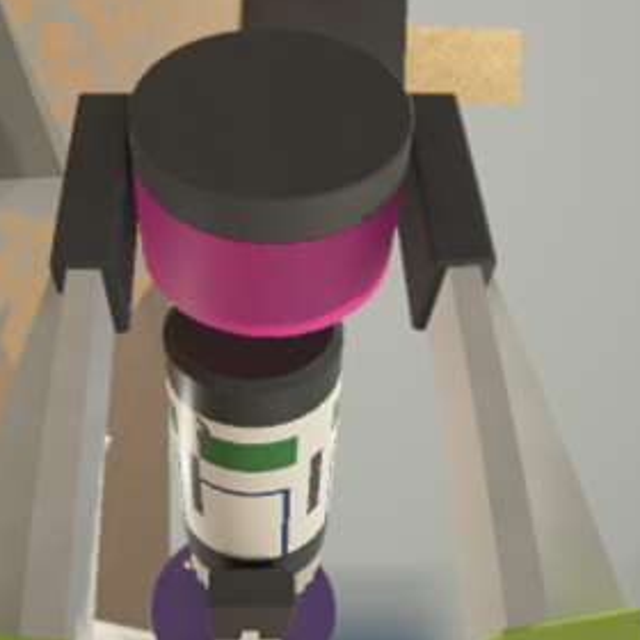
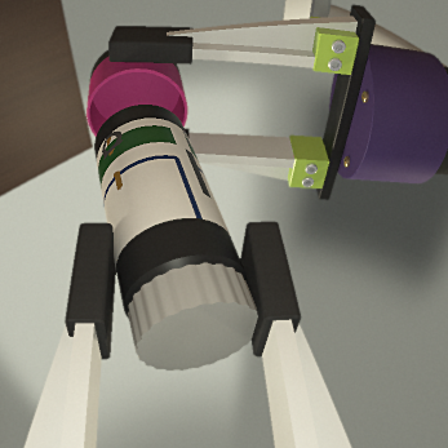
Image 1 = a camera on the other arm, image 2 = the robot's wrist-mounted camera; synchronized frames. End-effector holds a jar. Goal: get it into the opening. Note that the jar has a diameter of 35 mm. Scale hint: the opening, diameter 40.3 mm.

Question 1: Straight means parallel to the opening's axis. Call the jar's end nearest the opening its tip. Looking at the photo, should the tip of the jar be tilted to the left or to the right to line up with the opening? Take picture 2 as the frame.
To the right.
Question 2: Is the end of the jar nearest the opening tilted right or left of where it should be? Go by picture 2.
left
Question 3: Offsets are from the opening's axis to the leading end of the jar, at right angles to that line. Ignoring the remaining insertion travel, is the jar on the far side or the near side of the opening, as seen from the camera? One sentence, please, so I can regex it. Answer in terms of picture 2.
It is on the near side.
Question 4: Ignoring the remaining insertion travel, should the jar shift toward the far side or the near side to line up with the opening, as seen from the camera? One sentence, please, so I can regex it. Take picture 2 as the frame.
It should shift toward the far side.
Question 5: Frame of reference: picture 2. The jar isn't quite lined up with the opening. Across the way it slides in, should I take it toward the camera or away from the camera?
away
